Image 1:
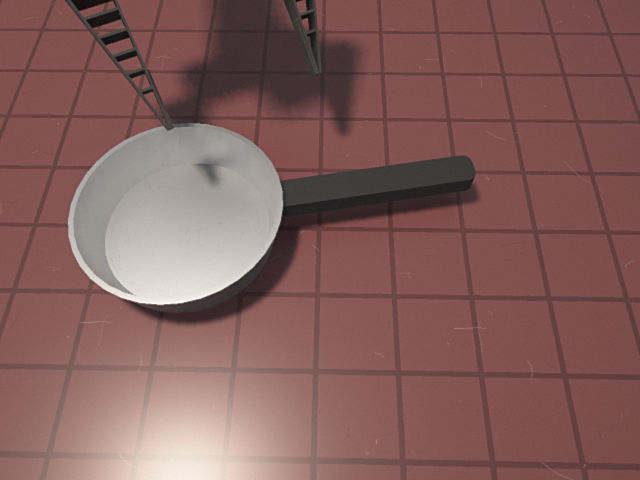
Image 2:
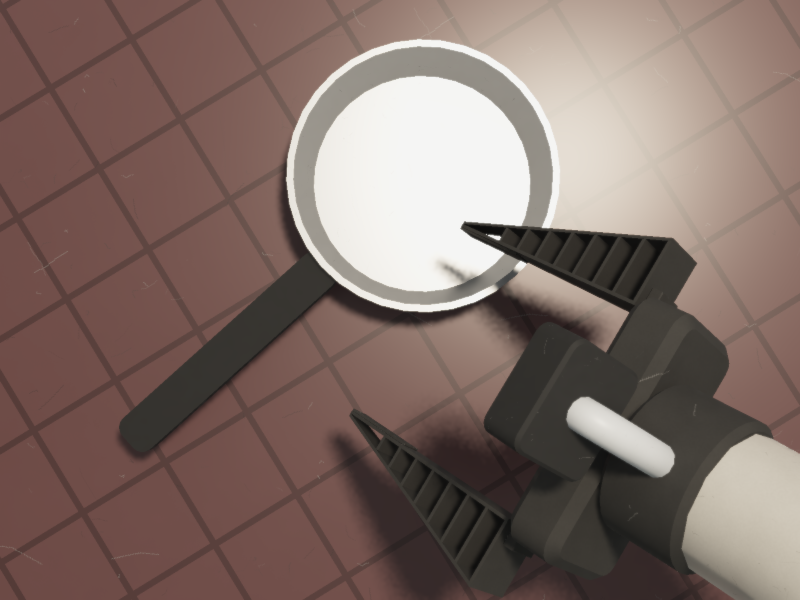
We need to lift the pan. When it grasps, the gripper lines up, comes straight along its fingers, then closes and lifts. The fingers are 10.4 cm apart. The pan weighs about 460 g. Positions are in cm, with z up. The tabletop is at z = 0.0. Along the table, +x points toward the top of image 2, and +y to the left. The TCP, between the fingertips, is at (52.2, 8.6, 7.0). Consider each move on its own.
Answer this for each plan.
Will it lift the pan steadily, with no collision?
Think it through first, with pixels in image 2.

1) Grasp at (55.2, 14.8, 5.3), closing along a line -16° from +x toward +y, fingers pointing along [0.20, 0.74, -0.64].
Open fingertips: (265, 361) and (319, 168)
Their height above the table: 5.3 cm
Way in: clear.
Between the pads: nothing. They close 1.5 cm to the side of it.
Answer: No

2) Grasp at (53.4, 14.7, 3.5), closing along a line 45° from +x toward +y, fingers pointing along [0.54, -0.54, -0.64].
Open fingertips: (228, 231) and (366, 369)
Their height above the table: 3.5 cm
Way in: clear.
The fingers overlap it by 0.5 cm from their tips.
Width at the pads: 2.1 cm
Once gripped, the pads press on it head-on.
Weight: about 460 g
Center of mass: (406, 195)
That's more twist than the pads can resist.
Answer: No
